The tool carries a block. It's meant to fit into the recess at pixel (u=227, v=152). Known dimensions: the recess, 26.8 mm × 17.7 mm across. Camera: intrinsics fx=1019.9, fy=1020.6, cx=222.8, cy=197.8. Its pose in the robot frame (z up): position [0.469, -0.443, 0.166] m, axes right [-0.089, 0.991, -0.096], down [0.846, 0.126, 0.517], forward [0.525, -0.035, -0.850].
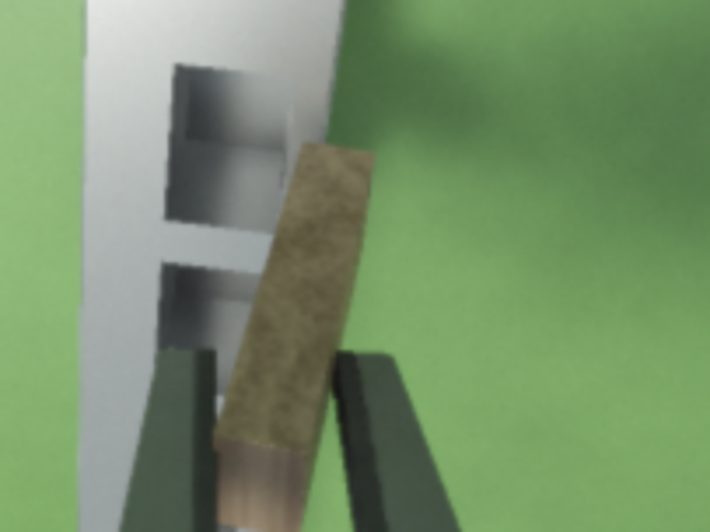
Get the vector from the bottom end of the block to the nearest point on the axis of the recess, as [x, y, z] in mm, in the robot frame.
[-2.6, -16.3, 0.0]

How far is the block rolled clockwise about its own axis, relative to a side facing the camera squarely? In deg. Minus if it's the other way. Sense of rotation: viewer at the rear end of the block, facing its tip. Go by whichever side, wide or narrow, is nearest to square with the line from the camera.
-6

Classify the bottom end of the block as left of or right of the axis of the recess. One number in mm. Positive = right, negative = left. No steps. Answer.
16.2

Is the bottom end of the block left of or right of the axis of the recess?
right

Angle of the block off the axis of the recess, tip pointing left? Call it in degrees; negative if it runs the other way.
-8

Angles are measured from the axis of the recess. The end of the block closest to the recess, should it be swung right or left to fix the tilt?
It should be swung left.

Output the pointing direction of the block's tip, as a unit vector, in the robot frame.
[-0.24, 0.14, -0.96]

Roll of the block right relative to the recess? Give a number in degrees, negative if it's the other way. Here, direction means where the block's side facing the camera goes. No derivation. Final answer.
-3

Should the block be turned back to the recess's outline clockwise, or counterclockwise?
clockwise

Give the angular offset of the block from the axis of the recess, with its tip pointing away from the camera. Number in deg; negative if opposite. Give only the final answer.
-14

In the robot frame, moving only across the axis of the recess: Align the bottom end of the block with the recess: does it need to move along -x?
yes

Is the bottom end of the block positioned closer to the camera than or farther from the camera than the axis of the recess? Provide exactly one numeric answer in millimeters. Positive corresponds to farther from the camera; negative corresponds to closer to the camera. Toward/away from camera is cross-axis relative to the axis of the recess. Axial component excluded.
3.2

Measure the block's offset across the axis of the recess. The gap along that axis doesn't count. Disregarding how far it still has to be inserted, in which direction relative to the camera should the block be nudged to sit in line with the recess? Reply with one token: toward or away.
toward

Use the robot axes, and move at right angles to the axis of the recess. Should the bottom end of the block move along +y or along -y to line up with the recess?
-y

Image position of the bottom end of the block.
[334, 196]

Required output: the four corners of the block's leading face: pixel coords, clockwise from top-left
[302, 140], [375, 152], [363, 247], [296, 235]

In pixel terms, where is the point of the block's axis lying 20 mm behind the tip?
[307, 299]

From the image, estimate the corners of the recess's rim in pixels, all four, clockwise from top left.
[173, 62], [297, 77], [276, 234], [163, 220]

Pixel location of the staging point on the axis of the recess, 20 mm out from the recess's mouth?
[212, 225]

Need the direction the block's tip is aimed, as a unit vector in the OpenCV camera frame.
[0.25, -0.68, 0.69]

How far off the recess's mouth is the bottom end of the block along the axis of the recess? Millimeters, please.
4.2 mm

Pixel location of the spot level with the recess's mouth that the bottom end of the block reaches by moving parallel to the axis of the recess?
[334, 181]

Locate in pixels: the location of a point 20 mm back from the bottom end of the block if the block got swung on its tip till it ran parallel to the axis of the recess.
[333, 276]

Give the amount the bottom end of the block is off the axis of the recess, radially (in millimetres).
16.5
